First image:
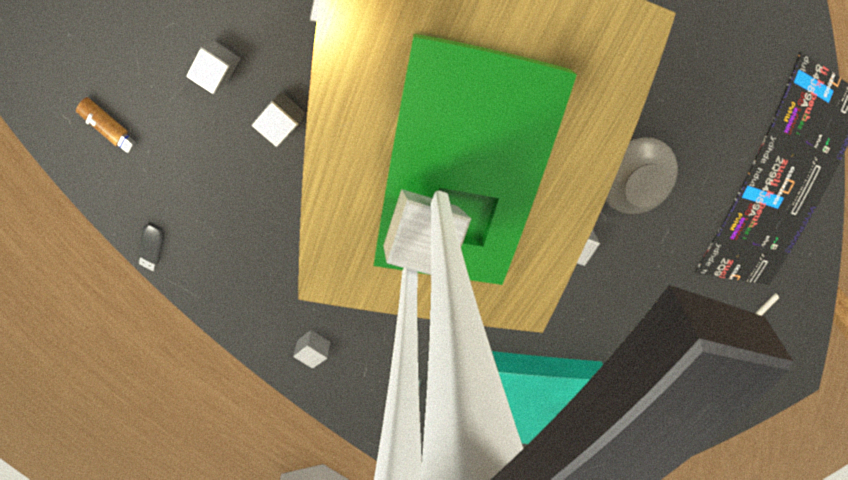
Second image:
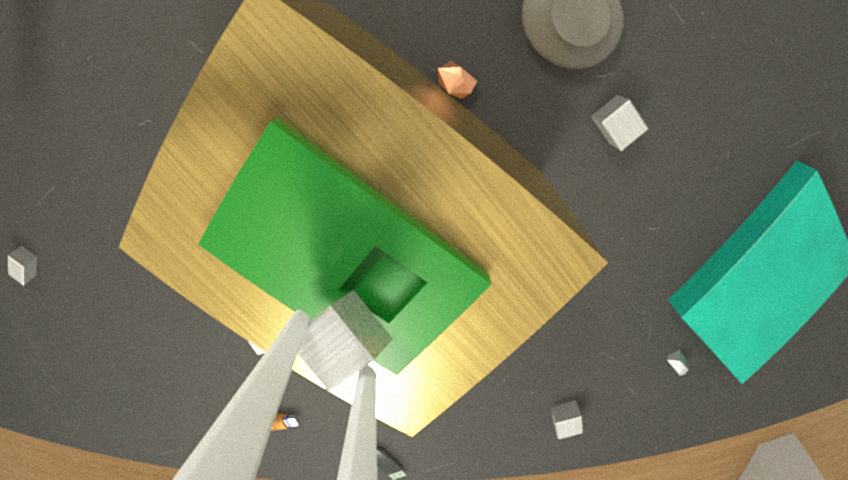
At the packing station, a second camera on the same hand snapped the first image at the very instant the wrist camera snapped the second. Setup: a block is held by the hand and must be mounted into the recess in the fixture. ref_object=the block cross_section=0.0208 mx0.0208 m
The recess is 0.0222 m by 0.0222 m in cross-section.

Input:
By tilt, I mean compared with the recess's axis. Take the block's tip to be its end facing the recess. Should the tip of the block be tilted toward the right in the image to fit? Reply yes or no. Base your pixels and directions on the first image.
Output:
yes
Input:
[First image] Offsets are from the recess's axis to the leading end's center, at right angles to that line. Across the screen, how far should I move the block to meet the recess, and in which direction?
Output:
15.1 mm to the right
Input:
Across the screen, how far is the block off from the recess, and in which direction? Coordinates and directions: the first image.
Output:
15.1 mm to the left
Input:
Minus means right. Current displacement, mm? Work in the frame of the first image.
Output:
15.1 mm
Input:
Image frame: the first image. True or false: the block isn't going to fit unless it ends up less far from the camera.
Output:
False
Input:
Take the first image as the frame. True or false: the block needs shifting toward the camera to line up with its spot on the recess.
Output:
False
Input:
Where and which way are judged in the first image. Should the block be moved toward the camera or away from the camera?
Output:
away from the camera
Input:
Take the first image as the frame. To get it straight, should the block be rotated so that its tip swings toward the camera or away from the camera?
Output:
Toward the camera
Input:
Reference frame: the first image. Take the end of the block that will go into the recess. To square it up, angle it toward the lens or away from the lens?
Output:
Toward the lens
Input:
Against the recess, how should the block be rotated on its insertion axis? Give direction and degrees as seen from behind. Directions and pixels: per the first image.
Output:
Anticlockwise 8.8°
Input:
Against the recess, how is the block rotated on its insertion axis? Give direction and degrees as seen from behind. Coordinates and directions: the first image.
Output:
Clockwise 8.8°
